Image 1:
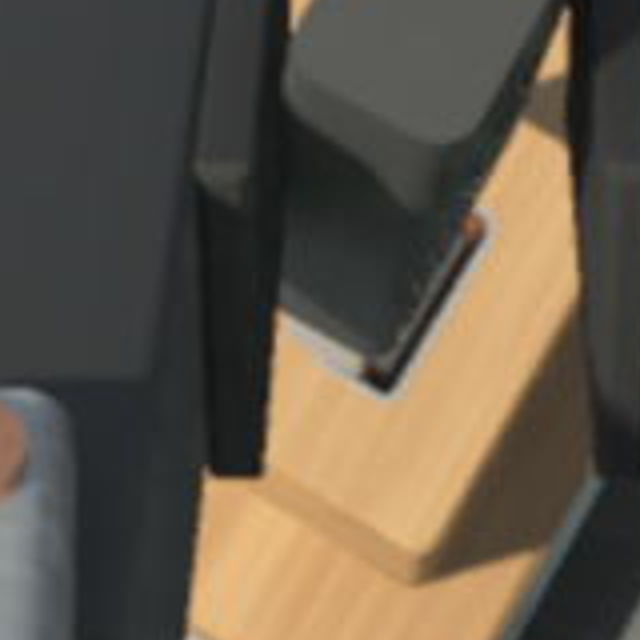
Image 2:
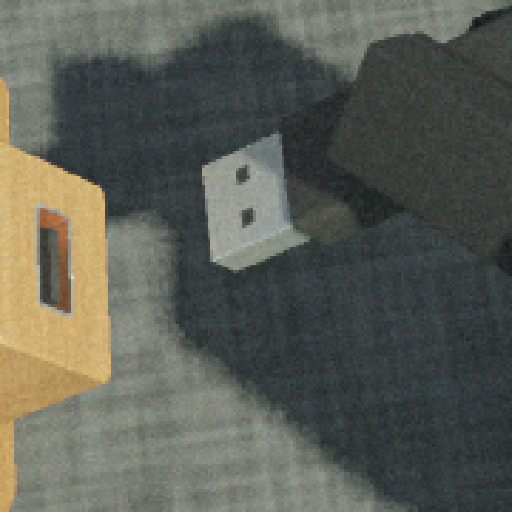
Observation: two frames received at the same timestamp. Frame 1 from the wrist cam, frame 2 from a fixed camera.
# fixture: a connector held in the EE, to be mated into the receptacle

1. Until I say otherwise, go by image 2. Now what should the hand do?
Tilt the connector's tail end 3° nearer to the camera, pivoting on its tip. Roll it 2° clockwise, as seen from its tail end. Move the connector 3.4 mm toward the top of the picture and 2.3 mm further from the camera. Then guide it straight in.

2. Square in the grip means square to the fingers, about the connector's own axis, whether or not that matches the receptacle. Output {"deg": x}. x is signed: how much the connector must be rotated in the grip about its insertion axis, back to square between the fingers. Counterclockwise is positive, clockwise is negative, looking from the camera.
{"deg": 29}

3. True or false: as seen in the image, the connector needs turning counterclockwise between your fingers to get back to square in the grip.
True

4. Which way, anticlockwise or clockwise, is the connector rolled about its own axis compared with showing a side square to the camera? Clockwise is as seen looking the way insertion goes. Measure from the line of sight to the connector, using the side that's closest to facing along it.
Clockwise
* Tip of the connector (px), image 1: (376, 256)
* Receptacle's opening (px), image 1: (406, 288)
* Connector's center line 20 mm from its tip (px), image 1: (403, 160)
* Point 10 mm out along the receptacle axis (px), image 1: (409, 253)
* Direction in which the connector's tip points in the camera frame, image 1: [-0.08, 0.40, 0.91]
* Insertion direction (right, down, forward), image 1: [-0.03, 0.40, 0.92]
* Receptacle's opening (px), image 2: (54, 260)
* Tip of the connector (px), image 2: (217, 219)
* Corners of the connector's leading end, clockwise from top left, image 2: (200, 166), (224, 178), (235, 272), (210, 261)
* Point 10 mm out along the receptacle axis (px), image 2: (115, 232)
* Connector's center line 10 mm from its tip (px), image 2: (288, 188)
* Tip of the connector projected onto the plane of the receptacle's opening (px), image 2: (55, 291)
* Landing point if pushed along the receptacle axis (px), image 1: (372, 345)

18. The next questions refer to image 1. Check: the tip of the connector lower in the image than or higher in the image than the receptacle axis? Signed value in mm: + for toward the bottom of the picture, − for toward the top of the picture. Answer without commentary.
3.5

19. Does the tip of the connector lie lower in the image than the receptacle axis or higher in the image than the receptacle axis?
Lower

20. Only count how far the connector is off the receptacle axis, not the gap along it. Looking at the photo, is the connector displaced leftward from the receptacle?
Yes
